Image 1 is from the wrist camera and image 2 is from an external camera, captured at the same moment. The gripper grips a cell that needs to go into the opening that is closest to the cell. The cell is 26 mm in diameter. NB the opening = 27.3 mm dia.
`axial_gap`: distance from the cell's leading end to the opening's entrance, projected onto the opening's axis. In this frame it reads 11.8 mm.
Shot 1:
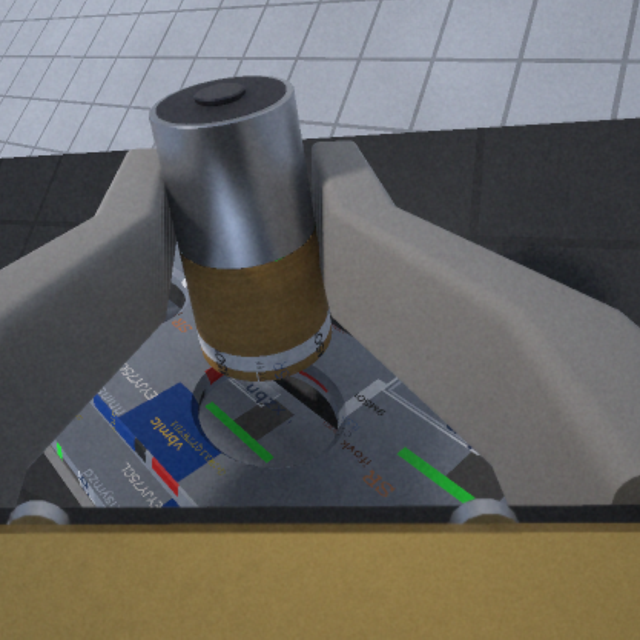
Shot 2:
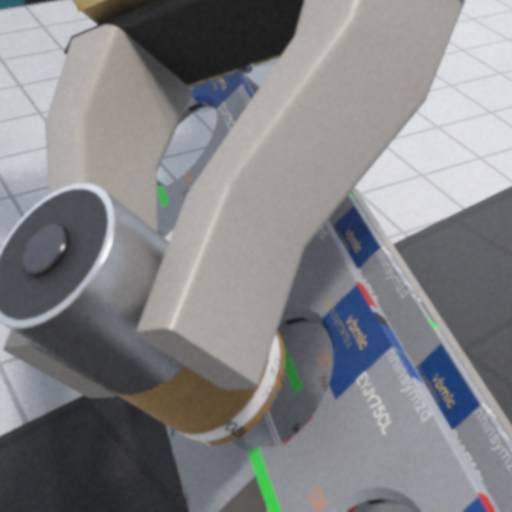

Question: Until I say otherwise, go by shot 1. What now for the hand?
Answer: Tilt the cell's back end 10° right, pivoting on its tip. Move the cell 0.6 mm right and 5.2 mm towards the camera. Then push it straight in.
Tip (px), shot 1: [265, 335]
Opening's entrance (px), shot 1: [267, 404]
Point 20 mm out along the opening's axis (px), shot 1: [269, 316]
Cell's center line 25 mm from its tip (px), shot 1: [244, 223]
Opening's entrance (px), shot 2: [276, 377]
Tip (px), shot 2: [228, 378]
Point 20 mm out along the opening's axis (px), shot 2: [205, 335]
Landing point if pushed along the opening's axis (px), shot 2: [270, 402]
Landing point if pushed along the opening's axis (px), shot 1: [265, 384]

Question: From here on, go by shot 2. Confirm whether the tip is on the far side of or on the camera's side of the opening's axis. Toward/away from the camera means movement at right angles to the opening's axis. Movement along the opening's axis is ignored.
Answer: Camera's side

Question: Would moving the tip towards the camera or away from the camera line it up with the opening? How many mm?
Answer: 2.3 mm away
